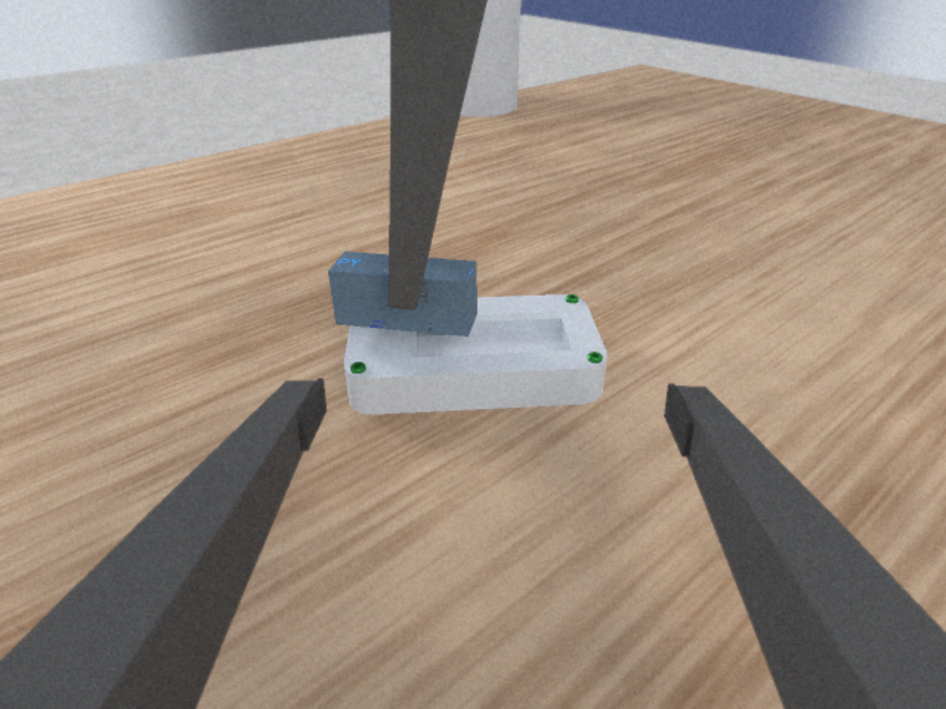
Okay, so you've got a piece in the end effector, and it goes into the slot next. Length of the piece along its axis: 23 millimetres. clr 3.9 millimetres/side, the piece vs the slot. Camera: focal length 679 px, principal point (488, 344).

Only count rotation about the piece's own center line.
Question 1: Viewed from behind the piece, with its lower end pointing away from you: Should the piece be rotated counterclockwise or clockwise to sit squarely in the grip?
counterclockwise
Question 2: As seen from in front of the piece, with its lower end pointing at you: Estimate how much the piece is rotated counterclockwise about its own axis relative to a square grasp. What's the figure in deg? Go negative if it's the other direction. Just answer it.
16
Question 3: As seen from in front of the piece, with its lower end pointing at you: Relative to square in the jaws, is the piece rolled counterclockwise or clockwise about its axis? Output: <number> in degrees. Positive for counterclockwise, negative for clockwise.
16
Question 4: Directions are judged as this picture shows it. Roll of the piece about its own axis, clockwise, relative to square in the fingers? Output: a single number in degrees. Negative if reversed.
16
